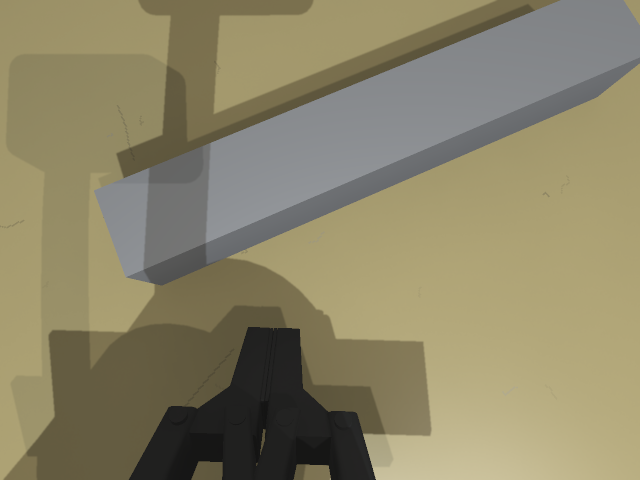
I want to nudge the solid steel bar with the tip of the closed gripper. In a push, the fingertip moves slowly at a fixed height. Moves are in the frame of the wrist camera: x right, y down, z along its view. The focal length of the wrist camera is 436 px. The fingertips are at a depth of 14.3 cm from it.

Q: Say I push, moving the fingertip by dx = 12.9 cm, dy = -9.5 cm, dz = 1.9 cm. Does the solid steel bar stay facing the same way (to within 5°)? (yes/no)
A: yes

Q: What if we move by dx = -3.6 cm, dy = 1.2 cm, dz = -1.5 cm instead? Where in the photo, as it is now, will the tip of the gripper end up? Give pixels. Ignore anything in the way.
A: (145, 395)
